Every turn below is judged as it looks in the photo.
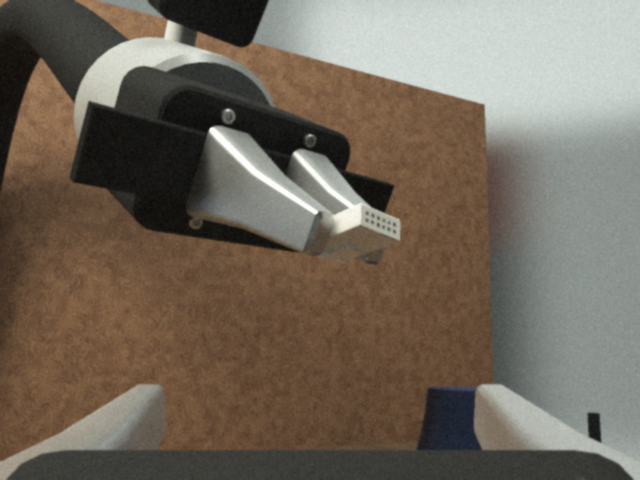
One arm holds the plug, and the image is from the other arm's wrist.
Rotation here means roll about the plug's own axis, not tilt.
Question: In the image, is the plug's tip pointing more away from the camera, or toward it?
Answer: Toward
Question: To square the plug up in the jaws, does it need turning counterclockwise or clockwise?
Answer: Counterclockwise
